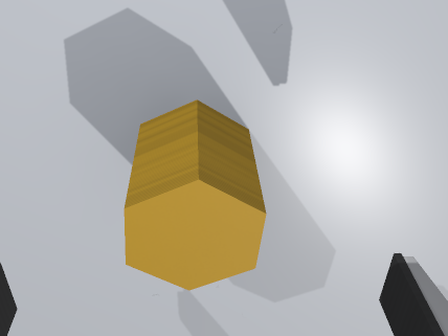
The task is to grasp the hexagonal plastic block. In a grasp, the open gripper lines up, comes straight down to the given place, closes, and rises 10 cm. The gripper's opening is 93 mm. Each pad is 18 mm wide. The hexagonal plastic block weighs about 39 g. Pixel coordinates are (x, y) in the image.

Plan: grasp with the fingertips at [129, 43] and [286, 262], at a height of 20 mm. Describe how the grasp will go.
It's held firmly, and lifts cleanly.
